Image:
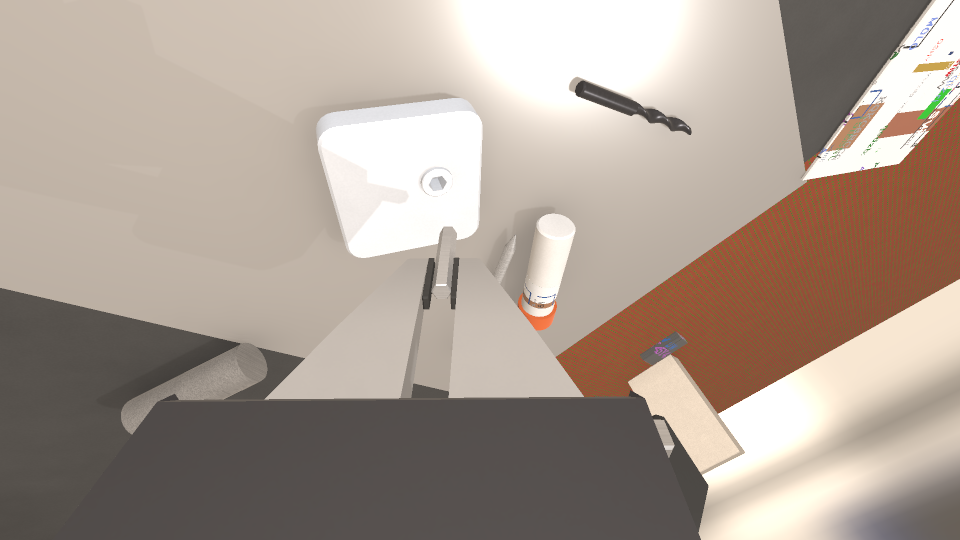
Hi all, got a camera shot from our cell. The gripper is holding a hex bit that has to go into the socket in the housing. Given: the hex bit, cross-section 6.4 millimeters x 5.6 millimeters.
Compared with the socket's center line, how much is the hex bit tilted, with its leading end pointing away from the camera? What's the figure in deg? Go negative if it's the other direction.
18

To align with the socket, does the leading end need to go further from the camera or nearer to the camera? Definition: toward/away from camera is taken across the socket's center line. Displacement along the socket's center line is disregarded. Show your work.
Leading end at [448, 232], socket at [437, 183]
Gap along the axis ≈ 17.9 mm
Pushed straight in, it lands at [436, 203]
Its miss has a component of 17.9 px further from the camera
Scale that way ≈ 2.06 px/mm
Offset = 17.9 / 2.06 = 8.7 mm
=> Nearer

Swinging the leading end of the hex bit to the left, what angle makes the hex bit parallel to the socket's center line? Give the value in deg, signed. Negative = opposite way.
13

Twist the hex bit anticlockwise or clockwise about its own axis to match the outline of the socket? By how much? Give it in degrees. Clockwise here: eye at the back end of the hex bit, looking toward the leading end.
0 degrees

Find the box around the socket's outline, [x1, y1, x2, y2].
[428, 176, 446, 191]

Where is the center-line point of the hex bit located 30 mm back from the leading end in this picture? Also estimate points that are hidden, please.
[442, 280]

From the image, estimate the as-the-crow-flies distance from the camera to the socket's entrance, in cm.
16.5 cm

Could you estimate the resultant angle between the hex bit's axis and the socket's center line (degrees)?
22 degrees
